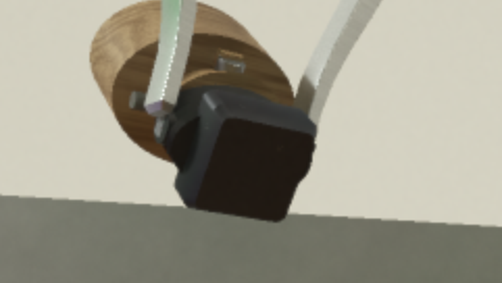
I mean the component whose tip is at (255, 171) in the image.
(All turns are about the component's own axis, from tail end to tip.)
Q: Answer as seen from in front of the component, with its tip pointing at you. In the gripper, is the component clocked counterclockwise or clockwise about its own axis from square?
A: Counterclockwise
